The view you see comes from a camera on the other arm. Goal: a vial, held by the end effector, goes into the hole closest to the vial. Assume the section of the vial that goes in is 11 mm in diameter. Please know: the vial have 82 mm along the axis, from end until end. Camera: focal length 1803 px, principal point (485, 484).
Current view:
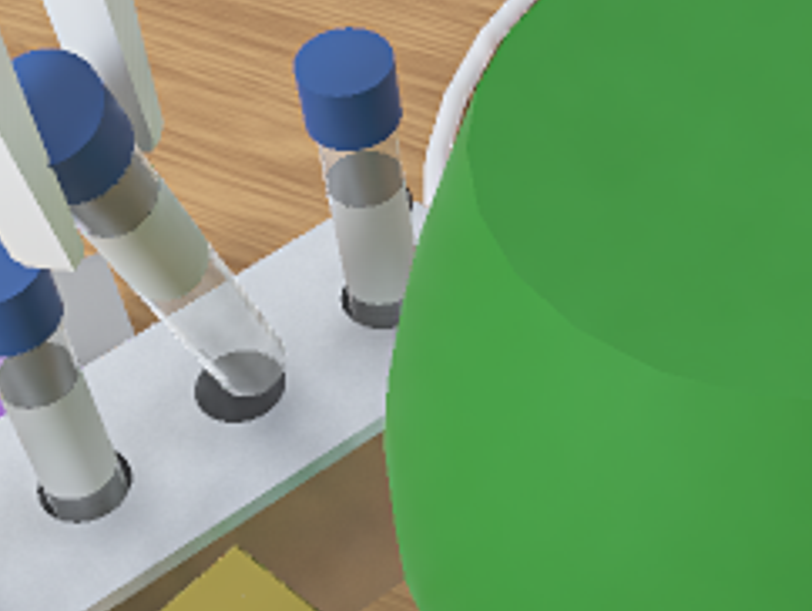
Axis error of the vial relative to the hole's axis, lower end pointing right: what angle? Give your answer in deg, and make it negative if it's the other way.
9
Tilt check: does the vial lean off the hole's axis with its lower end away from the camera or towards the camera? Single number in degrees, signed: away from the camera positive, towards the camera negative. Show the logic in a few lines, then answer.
Lower end at (250, 362)
50 mm back along its center line: (142, 229)
If it were straight, that would be at (177, 105)
The difference has a component of 90.6 px towards the camera
At about 5.7 px/mm, that's 90.6 / 5.7 = 15.9 mm
Its rear end leans asin(15.9 / 50) = 19° that way, so its lower end points away from the camera
Answer: 19
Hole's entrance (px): (240, 386)
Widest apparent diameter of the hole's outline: 93 px
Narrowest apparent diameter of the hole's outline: 70 px
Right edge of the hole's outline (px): (284, 373)
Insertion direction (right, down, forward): [0.08, 0.58, 0.81]
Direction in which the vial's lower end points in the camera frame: [0.13, 0.25, 0.96]
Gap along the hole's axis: 2.9 mm
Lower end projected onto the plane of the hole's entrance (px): (254, 374)
